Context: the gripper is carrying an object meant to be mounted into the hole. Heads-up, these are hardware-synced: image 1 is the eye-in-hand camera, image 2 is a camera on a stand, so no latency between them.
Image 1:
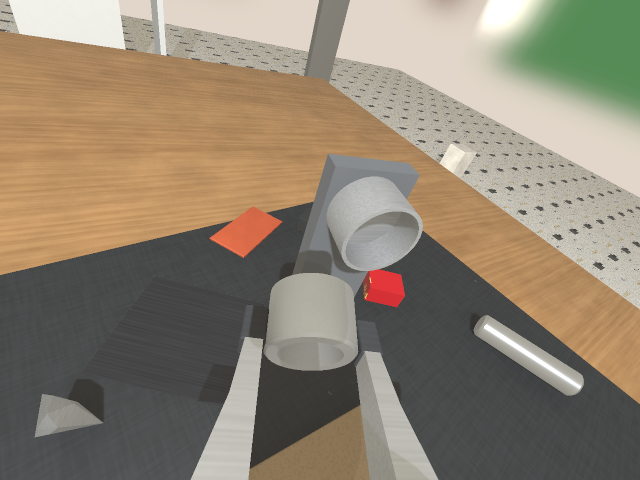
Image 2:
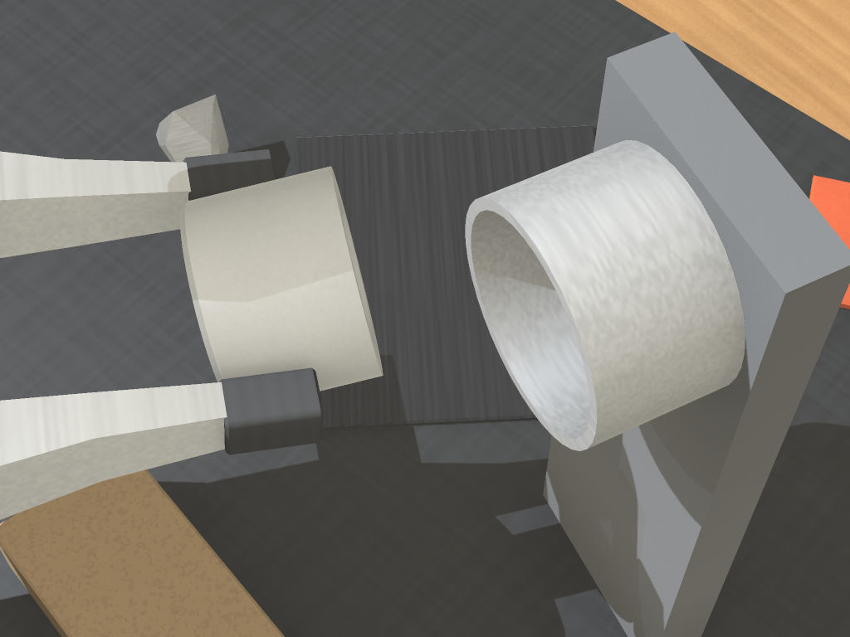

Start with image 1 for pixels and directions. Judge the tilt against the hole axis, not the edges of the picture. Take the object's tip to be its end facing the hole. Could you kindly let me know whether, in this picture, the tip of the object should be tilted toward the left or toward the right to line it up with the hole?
The tip should be tilted toward the left.

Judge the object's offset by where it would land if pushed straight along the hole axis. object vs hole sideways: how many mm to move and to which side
38 mm, right

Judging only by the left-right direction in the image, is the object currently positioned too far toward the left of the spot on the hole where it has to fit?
Yes

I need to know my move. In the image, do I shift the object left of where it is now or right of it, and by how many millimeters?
Right of it, 38 mm
